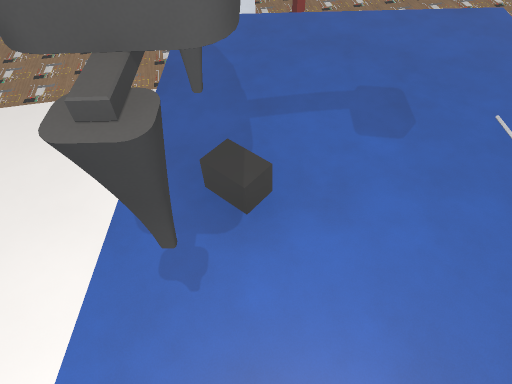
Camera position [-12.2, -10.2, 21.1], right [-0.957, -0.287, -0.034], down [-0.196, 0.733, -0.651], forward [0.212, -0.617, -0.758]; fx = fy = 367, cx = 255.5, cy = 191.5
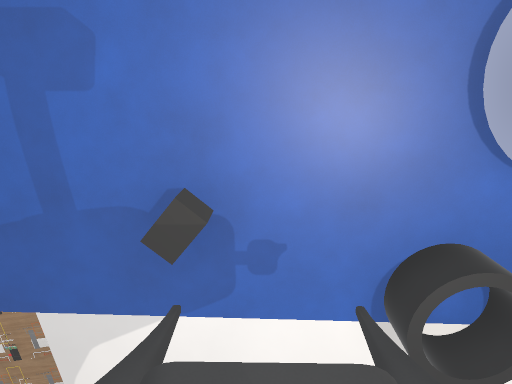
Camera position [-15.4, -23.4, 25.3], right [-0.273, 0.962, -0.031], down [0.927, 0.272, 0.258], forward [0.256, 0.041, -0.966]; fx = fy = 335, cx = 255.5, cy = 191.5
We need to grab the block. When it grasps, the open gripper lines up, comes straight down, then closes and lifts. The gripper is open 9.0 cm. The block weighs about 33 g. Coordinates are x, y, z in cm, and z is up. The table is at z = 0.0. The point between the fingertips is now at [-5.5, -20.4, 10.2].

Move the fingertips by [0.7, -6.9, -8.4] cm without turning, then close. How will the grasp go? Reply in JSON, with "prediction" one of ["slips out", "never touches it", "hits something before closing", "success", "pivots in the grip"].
{"prediction": "success"}

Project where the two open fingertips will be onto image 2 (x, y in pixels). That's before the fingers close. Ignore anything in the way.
[118, 226] and [236, 226]

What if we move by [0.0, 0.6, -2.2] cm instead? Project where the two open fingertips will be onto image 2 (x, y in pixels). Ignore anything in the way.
[199, 289] and [355, 290]

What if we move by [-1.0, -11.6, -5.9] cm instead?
[37, 199] and [171, 199]
